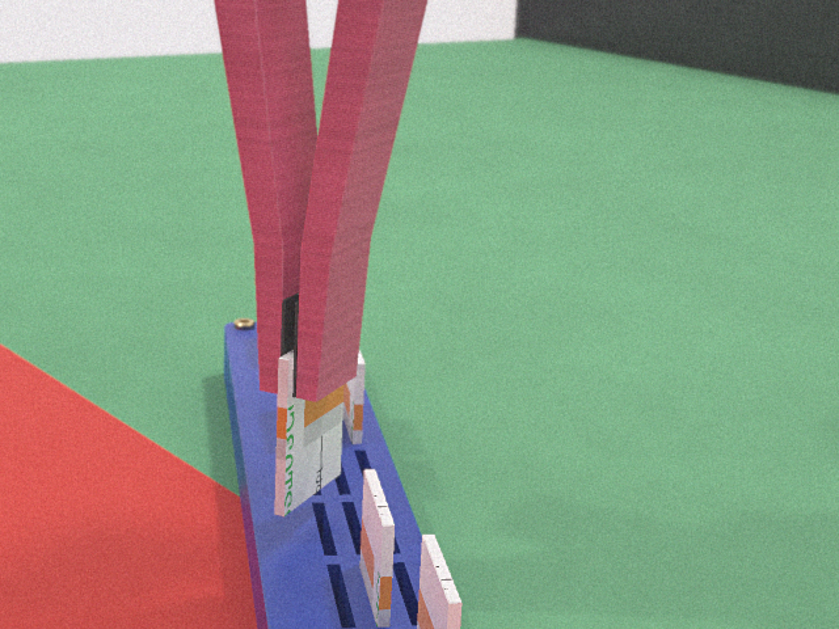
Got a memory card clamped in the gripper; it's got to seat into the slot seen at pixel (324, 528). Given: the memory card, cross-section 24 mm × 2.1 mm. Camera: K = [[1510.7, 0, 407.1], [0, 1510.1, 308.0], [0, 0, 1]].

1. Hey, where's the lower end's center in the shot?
(308, 494)
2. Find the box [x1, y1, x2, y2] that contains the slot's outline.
[311, 502, 337, 555]
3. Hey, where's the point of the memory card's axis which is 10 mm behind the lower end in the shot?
(310, 447)
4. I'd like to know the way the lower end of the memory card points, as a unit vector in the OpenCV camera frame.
[-0.05, 0.96, 0.29]
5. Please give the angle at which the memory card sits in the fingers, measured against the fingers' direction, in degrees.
0
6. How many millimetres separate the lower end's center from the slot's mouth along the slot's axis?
6 mm
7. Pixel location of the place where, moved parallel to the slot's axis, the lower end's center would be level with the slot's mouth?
(307, 520)
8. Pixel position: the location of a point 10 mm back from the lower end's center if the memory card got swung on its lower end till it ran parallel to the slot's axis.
(310, 447)
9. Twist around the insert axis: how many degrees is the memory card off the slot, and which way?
33°, clockwise
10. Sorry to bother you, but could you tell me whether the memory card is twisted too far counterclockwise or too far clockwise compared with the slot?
Clockwise
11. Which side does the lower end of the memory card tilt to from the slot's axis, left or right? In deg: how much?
0 degrees
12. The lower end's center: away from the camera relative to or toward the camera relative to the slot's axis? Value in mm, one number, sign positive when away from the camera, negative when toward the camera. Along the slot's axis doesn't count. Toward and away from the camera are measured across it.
+3
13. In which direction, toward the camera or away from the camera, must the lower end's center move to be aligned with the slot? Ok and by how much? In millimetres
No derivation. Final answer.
3 mm toward
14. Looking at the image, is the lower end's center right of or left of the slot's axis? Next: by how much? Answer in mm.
3 mm left
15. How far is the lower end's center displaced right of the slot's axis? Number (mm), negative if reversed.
-3
